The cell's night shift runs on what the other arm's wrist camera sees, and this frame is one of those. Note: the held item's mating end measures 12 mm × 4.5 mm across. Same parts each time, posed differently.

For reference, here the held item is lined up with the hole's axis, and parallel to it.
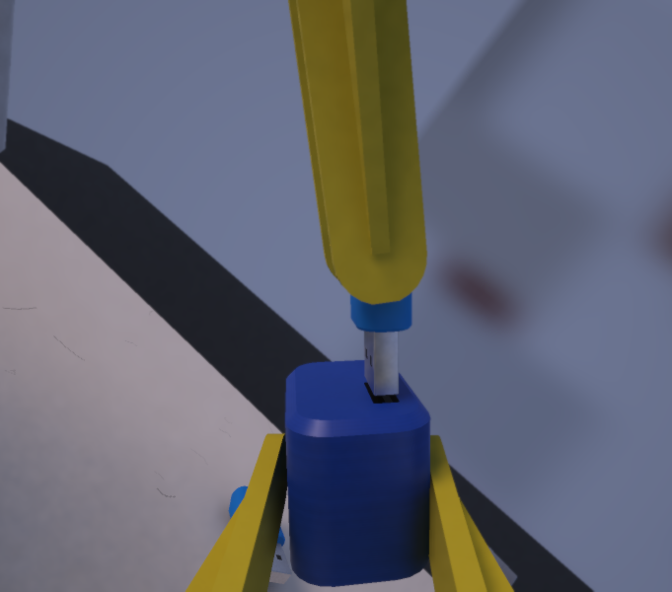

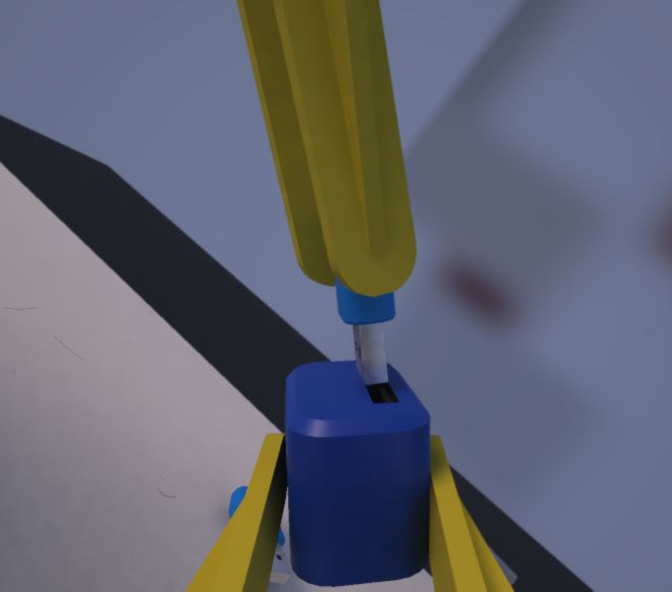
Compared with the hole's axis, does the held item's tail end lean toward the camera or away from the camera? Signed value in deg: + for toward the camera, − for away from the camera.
1
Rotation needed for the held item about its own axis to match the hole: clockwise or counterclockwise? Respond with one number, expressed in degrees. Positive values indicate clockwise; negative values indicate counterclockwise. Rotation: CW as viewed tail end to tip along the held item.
0
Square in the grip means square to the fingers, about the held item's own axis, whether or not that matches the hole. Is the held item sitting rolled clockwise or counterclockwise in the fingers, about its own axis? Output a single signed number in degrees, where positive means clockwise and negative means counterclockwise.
16
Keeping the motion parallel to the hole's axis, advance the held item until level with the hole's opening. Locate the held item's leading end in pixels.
(371, 384)
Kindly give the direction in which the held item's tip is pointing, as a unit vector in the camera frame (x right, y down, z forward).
[0.09, 0.98, 0.15]
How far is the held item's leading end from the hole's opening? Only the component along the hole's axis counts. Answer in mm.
2 mm

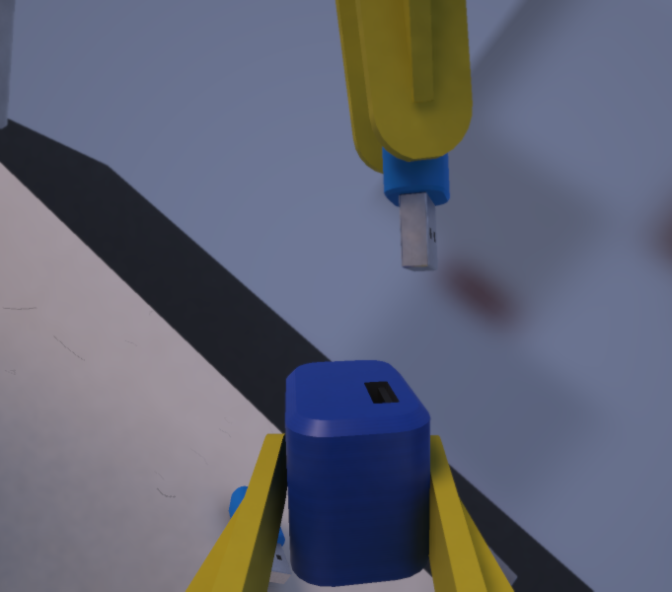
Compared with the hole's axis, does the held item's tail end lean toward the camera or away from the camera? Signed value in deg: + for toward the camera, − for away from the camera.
-9
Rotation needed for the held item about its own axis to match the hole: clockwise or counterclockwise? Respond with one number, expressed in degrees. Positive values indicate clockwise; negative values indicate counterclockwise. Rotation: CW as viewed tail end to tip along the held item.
-23
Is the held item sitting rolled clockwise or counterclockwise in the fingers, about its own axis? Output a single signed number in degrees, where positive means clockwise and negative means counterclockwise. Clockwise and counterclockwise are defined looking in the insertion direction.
23
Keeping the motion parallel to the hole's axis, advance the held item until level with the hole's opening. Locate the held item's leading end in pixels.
(420, 402)
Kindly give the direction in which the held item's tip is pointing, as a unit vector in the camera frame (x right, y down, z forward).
[0.04, 1.00, -0.02]
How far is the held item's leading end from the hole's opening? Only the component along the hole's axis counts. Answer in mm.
24 mm

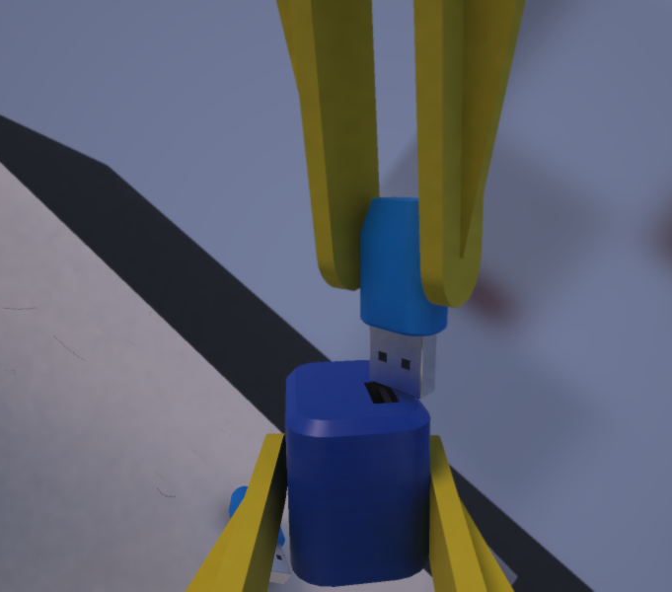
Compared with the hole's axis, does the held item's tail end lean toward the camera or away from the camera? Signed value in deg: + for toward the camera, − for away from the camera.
6
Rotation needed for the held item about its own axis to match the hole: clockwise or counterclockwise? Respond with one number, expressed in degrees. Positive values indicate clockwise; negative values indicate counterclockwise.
39
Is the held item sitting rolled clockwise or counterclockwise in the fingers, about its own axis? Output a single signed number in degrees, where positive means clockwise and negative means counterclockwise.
8
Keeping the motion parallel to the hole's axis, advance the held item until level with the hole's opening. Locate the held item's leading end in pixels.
(401, 396)
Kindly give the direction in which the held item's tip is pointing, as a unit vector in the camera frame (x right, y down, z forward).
[0.00, 0.97, 0.25]
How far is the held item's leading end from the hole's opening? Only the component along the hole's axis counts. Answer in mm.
2 mm

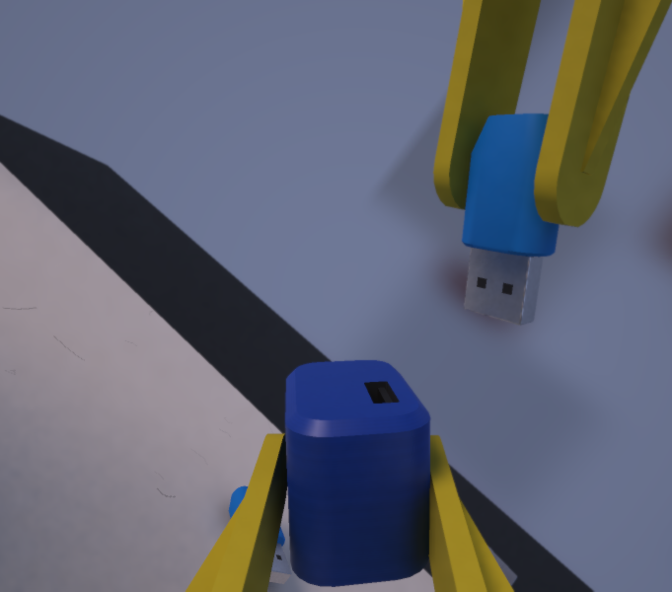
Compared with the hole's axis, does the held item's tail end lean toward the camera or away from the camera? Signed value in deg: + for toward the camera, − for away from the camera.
5
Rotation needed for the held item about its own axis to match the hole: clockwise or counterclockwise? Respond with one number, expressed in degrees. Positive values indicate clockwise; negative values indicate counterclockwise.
34
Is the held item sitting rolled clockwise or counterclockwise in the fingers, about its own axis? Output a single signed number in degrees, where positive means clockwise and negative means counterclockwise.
-1
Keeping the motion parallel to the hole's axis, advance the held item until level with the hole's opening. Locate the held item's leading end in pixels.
(495, 395)
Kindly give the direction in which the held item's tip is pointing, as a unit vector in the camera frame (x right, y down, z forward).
[-0.06, 0.97, 0.23]
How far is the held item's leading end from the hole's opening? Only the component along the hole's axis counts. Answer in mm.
15 mm

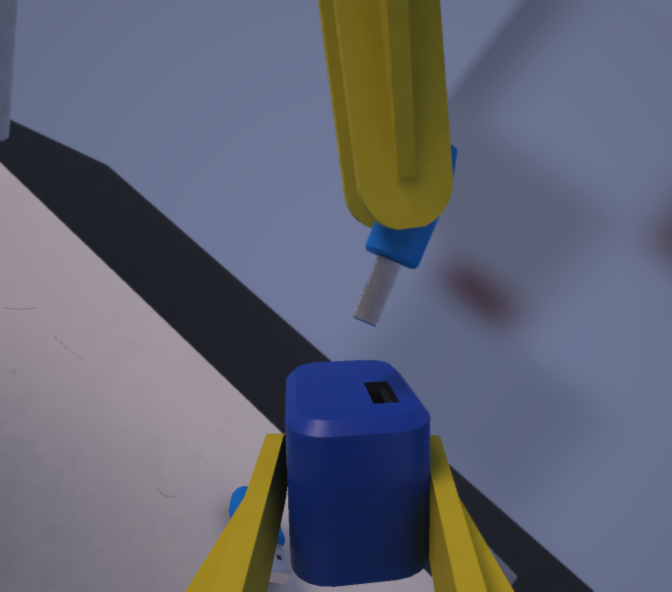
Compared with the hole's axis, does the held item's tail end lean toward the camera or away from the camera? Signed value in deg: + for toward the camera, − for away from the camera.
-5
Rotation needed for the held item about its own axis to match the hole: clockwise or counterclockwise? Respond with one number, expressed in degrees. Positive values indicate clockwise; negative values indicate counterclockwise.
-10
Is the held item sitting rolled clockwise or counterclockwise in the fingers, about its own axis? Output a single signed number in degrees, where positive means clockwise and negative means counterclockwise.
10
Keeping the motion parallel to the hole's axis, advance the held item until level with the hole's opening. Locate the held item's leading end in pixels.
(365, 392)
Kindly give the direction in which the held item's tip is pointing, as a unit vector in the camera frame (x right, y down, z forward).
[-0.38, 0.92, 0.06]
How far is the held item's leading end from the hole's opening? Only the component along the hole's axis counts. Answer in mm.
14 mm

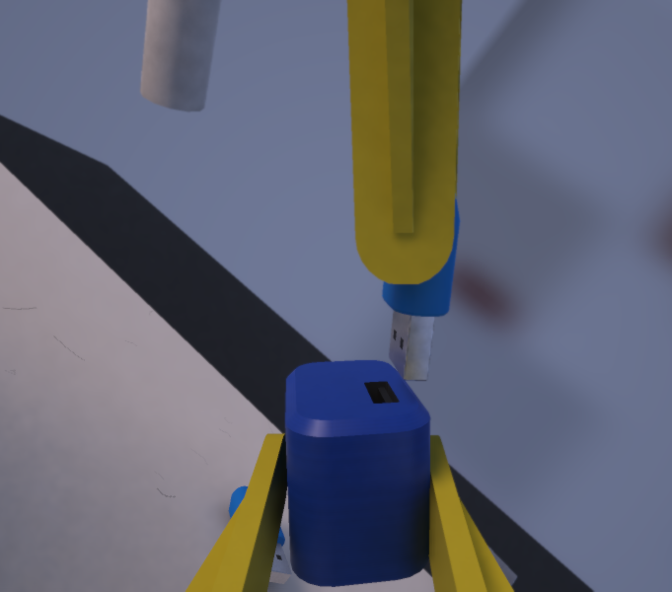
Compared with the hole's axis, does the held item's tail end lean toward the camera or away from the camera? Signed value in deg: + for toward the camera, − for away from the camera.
3
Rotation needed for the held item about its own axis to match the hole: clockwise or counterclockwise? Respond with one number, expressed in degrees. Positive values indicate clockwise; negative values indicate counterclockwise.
2
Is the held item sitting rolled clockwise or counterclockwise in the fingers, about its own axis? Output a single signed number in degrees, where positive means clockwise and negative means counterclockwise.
-21
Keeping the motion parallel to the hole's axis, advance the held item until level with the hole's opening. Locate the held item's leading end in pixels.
(406, 394)
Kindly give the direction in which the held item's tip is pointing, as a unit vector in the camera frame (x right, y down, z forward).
[-0.08, 0.98, 0.21]
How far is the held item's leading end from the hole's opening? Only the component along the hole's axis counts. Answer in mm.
5 mm

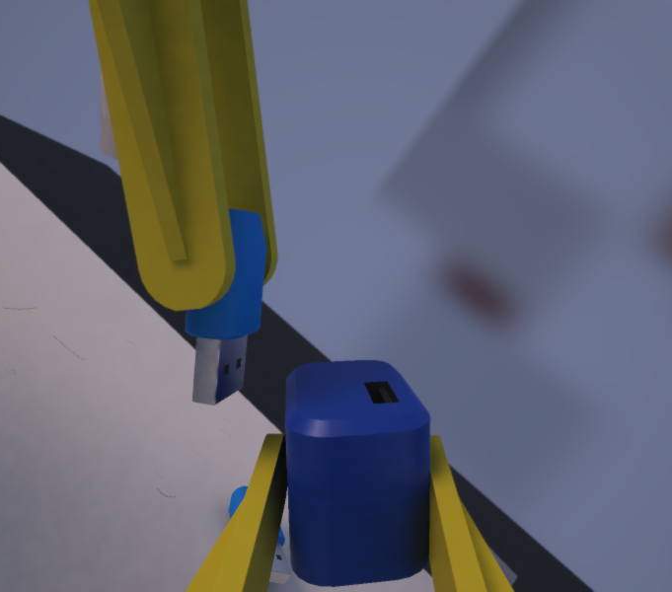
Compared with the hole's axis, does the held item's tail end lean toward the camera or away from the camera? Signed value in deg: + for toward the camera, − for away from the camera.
-1
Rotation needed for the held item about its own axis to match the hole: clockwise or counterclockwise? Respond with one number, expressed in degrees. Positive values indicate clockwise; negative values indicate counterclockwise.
-19
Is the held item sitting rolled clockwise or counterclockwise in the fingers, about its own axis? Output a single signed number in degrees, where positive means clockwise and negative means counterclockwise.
0
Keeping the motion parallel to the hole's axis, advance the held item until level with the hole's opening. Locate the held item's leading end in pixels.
(219, 398)
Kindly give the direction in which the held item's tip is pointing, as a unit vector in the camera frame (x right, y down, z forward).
[-0.11, 0.99, 0.11]
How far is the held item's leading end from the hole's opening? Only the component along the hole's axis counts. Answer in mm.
1 mm
